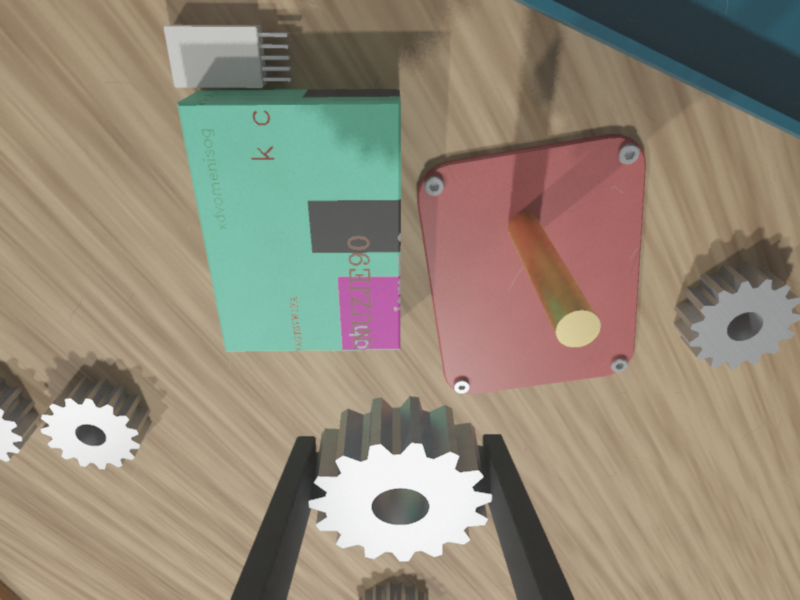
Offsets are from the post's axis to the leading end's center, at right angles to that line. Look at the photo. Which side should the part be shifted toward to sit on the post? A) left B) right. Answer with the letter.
B
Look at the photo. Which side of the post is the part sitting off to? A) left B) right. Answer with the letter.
A
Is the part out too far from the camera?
Yes
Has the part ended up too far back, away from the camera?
Yes
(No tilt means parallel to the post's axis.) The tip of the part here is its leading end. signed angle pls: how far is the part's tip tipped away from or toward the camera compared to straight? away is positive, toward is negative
-2°
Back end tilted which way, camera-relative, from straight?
Away from the camera.
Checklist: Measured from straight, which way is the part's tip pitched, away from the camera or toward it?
The tip is pitched 2° toward the camera.
